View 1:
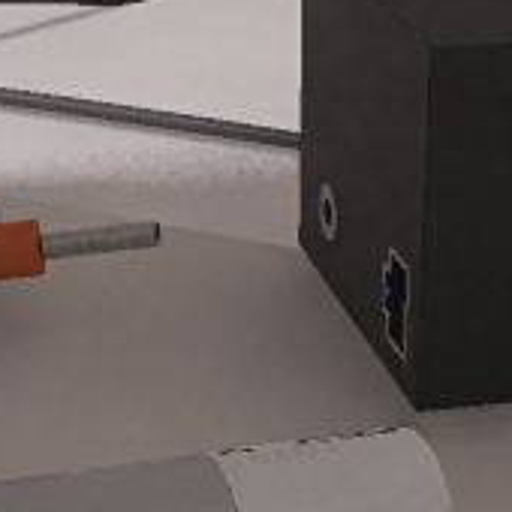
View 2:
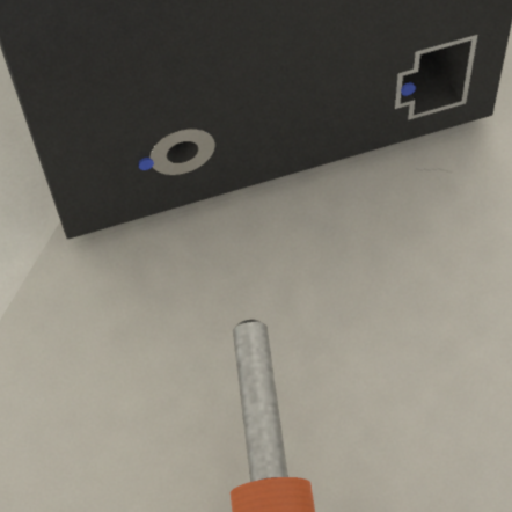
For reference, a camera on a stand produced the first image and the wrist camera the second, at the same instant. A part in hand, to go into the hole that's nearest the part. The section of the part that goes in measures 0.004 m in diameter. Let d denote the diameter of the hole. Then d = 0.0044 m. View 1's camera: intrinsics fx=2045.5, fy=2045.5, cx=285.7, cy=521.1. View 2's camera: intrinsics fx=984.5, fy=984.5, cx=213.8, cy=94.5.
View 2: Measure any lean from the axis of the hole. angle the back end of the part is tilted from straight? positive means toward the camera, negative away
-5.3°

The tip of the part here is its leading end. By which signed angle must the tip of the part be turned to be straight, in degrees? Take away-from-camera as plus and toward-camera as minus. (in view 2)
+5.3°

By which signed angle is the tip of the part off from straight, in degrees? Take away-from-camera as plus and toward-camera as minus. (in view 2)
-5.3°

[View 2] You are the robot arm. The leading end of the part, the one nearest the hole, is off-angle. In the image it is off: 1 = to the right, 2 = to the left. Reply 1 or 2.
1

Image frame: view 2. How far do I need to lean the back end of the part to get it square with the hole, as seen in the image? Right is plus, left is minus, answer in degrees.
11.9°

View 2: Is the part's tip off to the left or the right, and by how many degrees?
The right, 11.9°

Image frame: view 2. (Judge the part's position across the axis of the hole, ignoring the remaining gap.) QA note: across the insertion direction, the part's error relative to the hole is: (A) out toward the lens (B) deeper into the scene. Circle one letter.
B

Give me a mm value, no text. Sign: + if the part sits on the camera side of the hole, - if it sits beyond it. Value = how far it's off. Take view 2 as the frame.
-0.9

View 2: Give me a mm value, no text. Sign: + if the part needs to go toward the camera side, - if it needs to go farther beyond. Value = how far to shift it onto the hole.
0.9
